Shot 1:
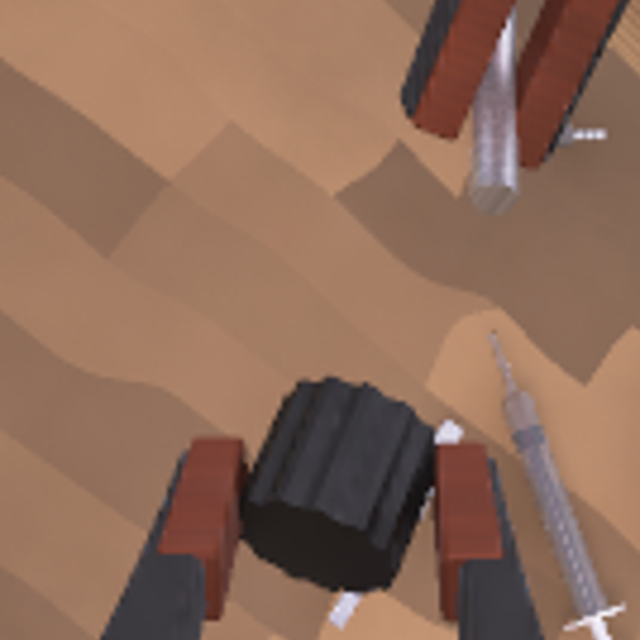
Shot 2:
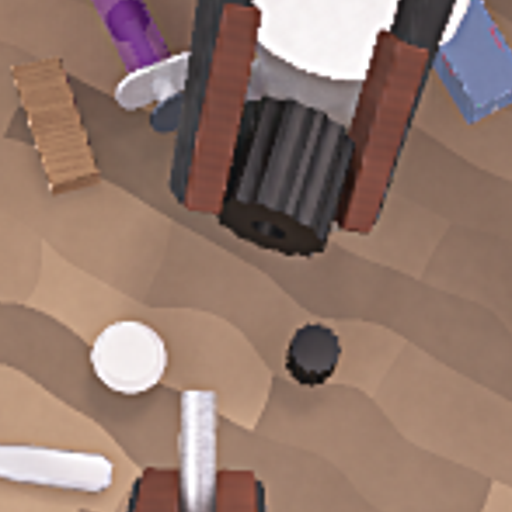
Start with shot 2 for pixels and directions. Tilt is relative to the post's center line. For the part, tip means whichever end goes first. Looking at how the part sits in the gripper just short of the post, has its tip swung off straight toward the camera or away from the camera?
Its tip has swung 5° toward the camera.
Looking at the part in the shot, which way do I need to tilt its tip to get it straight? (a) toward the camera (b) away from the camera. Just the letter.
b
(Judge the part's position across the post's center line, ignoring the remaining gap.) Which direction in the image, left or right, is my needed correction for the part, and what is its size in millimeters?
Left, 11.6 mm
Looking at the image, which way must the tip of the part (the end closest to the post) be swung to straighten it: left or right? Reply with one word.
right
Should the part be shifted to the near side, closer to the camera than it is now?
Yes
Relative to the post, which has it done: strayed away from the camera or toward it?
away
